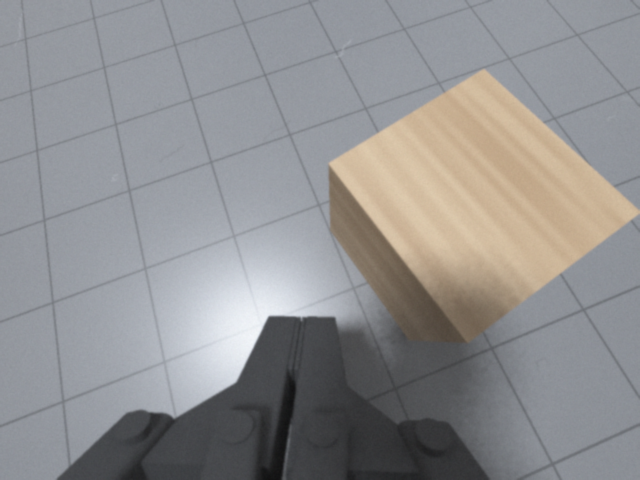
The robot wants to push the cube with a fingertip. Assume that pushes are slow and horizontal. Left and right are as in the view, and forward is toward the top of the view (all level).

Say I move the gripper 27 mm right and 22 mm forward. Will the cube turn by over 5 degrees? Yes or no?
No

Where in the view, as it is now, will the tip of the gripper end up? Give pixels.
[408, 251]
